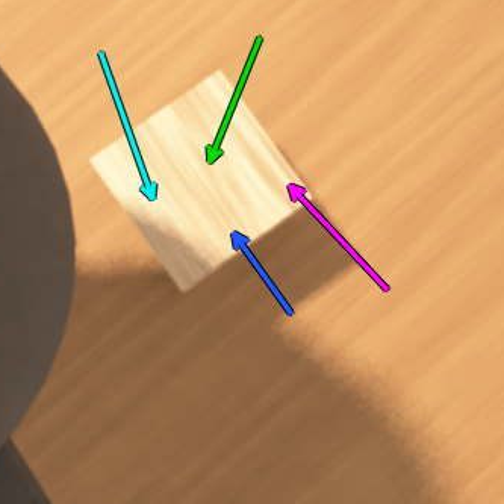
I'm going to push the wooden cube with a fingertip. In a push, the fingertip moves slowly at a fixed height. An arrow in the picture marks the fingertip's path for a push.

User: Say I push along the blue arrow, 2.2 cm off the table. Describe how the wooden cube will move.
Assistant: It slides along with almost no turn.
